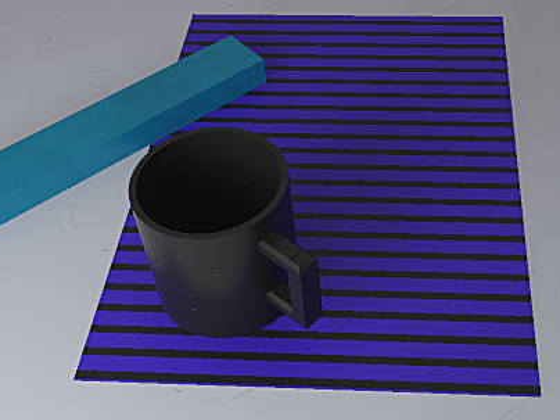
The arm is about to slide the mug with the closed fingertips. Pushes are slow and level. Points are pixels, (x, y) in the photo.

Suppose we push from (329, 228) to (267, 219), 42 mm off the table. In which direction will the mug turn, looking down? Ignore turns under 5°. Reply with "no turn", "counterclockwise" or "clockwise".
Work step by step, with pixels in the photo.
In the photo, it goes mostly left.
The center of mass is at (229, 246). Projected to the push's height, it's at (227, 235).
The push's line passes above the center of mass.
Pushing left, above the center of mass, turns it counterclockwise.
Answer: counterclockwise
